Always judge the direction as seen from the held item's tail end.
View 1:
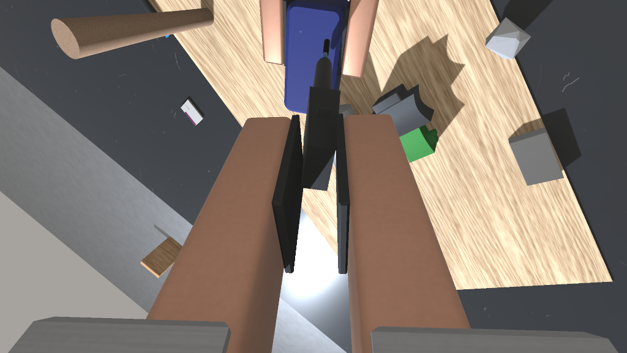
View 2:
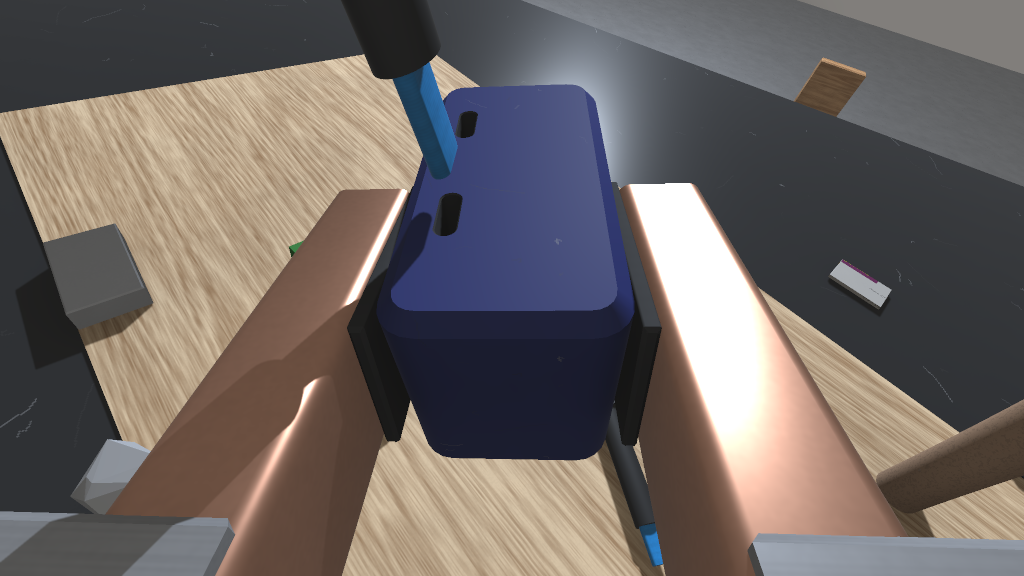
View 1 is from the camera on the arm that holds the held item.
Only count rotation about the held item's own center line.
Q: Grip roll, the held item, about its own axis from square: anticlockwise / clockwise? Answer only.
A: Clockwise
